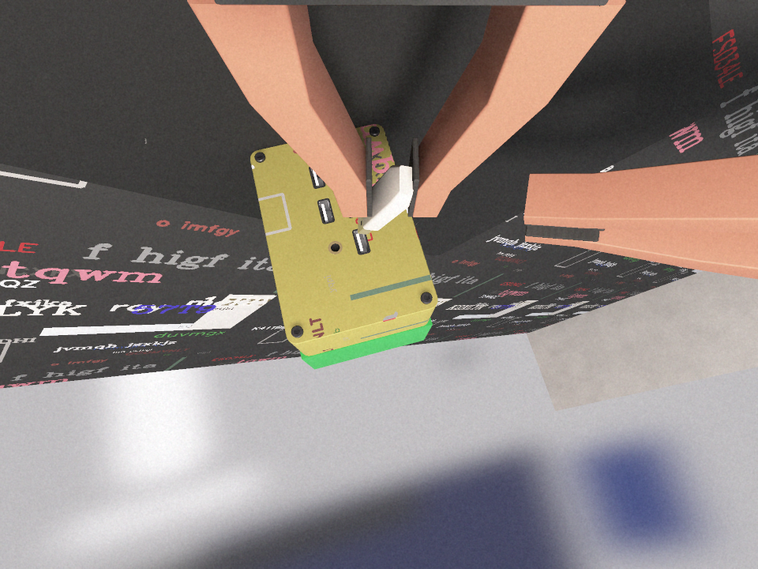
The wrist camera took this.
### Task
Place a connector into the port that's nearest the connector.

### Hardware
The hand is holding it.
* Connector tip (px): (362, 221)
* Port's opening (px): (361, 241)
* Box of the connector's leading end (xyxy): [357, 207, 367, 234]
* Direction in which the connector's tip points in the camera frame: [-0.33, 0.14, 0.93]
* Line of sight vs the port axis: 23.3°
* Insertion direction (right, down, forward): [0.00, 0.30, 0.95]
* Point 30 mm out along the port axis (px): (358, 213)
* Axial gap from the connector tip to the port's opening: 24.0 mm
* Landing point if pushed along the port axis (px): (364, 242)

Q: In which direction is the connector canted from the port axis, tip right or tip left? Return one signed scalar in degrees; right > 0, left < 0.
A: -18.3

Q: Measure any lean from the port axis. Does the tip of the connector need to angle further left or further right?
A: Further right

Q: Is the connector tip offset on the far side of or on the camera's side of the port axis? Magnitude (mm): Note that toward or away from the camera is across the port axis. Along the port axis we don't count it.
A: 0.8 mm to the camera's side

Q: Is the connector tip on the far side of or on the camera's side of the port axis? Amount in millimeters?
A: 0.8 mm to the camera's side

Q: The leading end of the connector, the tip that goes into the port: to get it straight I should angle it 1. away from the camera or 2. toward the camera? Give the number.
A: 2

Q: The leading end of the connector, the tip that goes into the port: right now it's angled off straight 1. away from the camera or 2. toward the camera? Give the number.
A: 1

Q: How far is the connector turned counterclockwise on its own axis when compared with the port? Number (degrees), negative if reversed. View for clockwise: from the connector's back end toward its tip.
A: -14.5

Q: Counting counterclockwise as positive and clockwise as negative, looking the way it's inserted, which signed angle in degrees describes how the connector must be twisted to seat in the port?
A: 14.5°

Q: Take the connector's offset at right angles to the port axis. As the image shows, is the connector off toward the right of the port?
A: Yes

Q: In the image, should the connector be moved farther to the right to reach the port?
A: No
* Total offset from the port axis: 1.7 mm
